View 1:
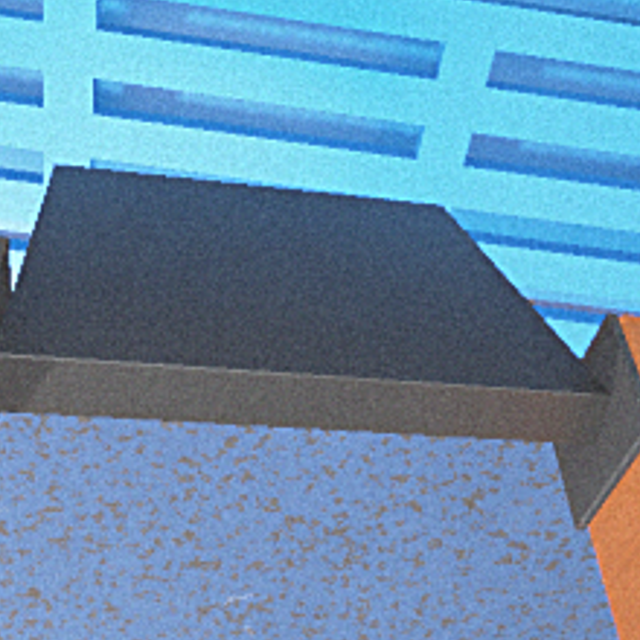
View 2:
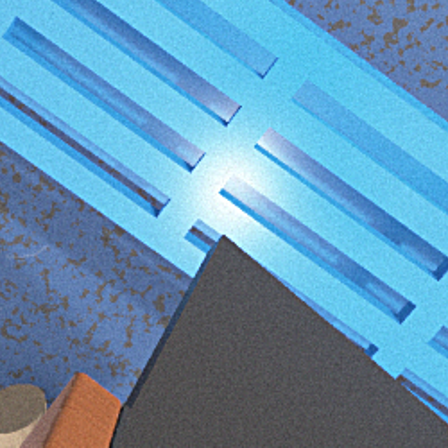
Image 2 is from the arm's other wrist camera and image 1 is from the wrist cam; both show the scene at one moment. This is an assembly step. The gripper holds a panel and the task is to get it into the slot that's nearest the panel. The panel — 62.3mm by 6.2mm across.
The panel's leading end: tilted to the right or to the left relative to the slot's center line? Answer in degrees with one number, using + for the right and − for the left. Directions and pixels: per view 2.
+12

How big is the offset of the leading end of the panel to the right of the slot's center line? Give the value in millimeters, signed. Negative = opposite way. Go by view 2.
-0.3

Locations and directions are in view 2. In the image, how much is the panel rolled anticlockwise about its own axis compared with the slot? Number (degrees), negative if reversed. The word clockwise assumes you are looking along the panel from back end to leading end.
-1

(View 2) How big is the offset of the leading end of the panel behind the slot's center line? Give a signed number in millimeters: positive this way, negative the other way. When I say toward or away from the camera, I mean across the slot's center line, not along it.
+0.3

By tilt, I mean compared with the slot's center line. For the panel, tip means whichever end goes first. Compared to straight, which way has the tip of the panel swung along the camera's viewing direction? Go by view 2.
Toward the camera

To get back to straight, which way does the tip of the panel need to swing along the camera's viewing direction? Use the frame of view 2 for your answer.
Away from the camera
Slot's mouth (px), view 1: (259, 120)
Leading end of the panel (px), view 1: (253, 203)
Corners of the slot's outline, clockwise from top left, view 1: (93, 78), (425, 125), (416, 159), (92, 114)
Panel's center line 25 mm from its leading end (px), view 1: (272, 263)
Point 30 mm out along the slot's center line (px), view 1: (253, 193)
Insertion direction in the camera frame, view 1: [0.00, -0.53, 0.85]
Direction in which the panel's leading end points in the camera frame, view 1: [-0.14, -0.38, 0.91]
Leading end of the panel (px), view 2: (326, 335)
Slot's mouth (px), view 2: (317, 249)
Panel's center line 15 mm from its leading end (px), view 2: (316, 393)
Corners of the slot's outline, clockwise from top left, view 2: (233, 173), (417, 306), (400, 325), (217, 193)
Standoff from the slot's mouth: 33.8 mm
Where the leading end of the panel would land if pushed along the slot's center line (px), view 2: (316, 250)
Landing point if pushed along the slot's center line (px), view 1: (259, 118)

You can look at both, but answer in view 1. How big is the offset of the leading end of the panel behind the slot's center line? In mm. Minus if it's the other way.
-0.4

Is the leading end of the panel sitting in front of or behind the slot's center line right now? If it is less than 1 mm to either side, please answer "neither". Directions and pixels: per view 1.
neither
